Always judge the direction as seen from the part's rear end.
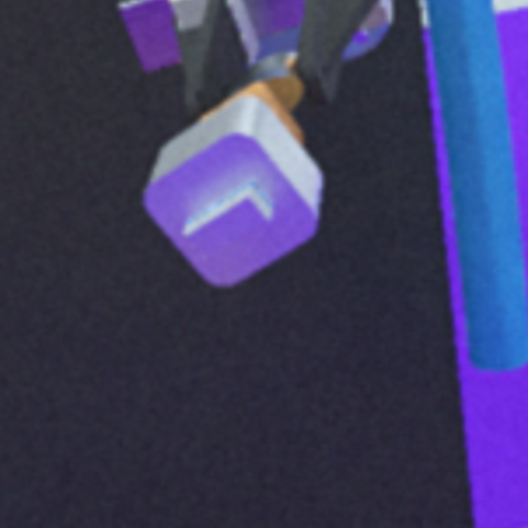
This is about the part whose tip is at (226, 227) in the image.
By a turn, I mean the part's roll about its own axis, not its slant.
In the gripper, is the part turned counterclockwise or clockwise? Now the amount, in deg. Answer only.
clockwise, 17°
